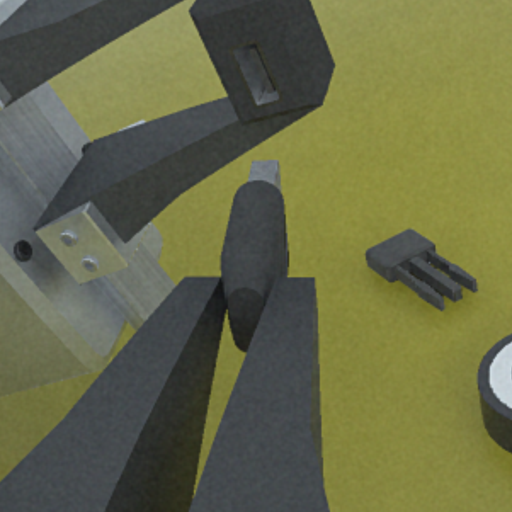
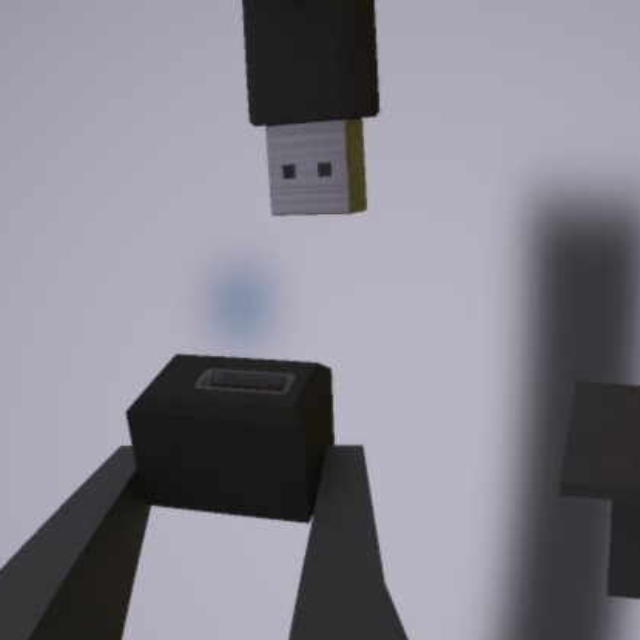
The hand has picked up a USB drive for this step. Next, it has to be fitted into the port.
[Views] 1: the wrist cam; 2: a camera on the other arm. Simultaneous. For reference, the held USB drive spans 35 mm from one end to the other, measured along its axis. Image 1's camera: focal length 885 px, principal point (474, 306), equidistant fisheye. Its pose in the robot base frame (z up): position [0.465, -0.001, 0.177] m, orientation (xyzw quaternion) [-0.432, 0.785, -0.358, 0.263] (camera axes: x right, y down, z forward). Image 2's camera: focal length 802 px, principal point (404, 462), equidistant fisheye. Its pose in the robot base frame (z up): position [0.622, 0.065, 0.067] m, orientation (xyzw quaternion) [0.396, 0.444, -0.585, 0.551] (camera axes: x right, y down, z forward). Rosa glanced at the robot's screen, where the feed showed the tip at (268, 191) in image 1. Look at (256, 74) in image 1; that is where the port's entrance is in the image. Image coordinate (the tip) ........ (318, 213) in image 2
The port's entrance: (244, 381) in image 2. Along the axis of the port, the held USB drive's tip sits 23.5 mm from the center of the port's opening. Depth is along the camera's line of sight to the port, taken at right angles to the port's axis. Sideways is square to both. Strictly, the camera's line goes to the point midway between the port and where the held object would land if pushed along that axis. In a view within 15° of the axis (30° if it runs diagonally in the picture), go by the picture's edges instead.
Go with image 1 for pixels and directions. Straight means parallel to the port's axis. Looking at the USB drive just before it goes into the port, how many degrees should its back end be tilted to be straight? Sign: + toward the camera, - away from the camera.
-10°
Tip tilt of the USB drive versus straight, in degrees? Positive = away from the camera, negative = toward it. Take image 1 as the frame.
+10°
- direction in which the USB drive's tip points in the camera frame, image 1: [-0.12, -0.59, 0.80]
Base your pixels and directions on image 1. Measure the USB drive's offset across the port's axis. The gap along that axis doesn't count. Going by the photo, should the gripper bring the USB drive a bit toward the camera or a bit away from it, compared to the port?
A bit toward the camera, 5.8 mm.
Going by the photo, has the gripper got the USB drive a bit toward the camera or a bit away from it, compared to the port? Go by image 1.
A bit away from the camera, 5.8 mm.
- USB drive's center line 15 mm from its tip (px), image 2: (311, 97)
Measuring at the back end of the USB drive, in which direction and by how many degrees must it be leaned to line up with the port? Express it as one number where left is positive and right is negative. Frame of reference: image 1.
+4°
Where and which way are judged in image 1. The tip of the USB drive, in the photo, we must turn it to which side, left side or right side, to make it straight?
right
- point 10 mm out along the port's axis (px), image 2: (238, 315)
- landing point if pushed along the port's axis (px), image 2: (324, 375)
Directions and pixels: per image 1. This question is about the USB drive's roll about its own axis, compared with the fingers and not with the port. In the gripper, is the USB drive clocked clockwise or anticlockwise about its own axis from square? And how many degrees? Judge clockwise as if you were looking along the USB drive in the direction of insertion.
0°
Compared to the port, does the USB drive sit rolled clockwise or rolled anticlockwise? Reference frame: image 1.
clockwise
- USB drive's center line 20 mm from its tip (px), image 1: (257, 258)
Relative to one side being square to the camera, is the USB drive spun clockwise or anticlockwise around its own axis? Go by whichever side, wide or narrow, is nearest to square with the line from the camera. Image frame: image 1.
anticlockwise
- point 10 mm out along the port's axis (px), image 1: (243, 102)
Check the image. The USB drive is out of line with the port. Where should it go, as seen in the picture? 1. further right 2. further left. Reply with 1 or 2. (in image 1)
2
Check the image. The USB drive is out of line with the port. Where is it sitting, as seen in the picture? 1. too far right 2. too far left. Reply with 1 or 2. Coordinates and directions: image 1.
1
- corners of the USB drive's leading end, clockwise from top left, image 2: (270, 216), (289, 212), (368, 210), (351, 214)
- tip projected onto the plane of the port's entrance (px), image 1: (294, 118)
